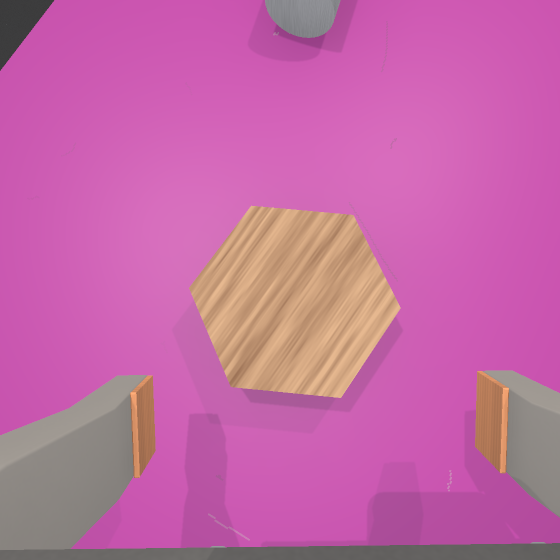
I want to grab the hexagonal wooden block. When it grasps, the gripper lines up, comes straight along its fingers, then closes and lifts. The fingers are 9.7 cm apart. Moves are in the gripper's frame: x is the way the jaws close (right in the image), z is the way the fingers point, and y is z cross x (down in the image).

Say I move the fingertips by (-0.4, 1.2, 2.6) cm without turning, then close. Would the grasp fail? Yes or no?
Yes

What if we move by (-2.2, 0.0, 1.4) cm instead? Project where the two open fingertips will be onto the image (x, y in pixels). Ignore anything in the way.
(101, 397) and (390, 393)

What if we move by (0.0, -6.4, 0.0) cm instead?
(144, 198) and (479, 194)
